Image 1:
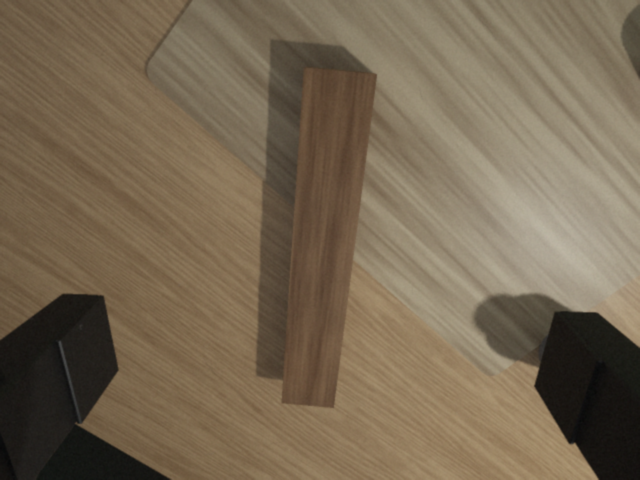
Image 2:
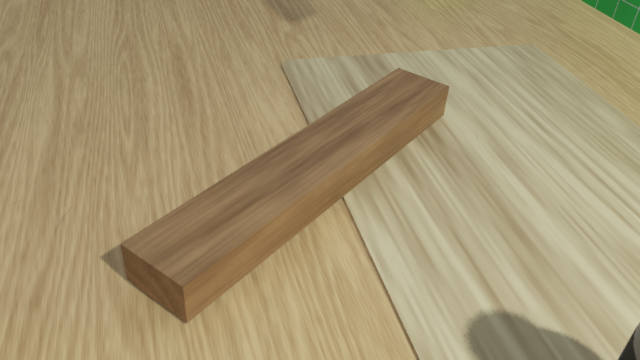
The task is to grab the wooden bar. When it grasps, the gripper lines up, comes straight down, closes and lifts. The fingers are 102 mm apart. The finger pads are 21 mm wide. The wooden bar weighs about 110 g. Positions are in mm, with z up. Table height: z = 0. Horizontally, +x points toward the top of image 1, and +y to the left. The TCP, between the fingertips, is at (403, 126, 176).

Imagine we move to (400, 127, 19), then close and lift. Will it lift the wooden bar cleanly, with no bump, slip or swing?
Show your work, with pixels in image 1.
Open fingertips: (241, 177) and (418, 182)
Their height above the table: 19 mm
Way in: clear.
The fingers overlap it by 3 mm from their tips.
Width at the pads: 39 mm
Once gripped, the pads press on it head-on.
Weight: about 110 g
Center of mass: (321, 258), 54 mm horizontally from the middle of where it's gripped
The pads can hold that.
Answer: Yes

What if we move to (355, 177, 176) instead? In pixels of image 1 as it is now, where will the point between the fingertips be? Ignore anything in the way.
(146, 478)

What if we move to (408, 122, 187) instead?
(347, 357)

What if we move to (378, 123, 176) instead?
(338, 421)

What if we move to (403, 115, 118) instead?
(360, 246)

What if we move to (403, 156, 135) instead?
(237, 264)

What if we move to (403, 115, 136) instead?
(362, 267)

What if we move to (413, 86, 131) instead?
(455, 232)

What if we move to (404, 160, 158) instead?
(204, 299)
